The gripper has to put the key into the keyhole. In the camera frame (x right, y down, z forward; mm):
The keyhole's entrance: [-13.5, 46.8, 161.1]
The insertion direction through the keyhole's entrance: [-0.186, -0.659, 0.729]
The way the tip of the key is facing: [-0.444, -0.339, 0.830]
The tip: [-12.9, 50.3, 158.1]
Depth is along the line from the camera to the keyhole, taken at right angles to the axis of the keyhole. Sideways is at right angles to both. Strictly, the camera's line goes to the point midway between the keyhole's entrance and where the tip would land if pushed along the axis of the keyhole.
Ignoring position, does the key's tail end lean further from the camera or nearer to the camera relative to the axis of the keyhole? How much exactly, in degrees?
18 degrees nearer
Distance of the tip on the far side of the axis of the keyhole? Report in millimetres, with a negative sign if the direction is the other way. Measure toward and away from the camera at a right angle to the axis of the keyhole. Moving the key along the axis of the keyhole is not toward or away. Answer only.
0.6
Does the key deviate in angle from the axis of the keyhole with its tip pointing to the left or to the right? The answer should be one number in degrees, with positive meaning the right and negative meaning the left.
-17
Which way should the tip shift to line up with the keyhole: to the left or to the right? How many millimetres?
0.2 mm right
